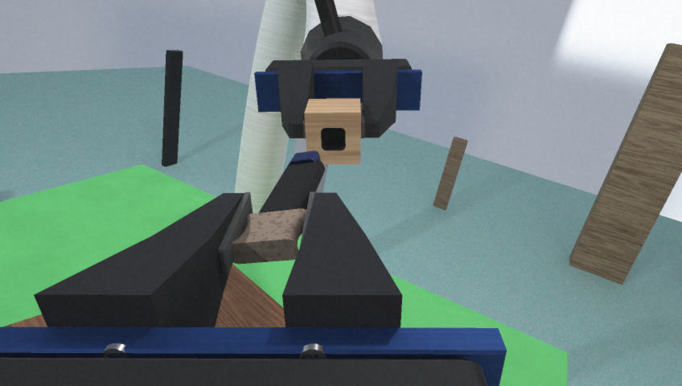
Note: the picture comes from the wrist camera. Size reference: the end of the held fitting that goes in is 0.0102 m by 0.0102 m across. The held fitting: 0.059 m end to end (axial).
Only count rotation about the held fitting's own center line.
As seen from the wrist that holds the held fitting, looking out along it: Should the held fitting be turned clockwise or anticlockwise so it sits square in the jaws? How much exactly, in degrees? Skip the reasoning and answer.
11° clockwise
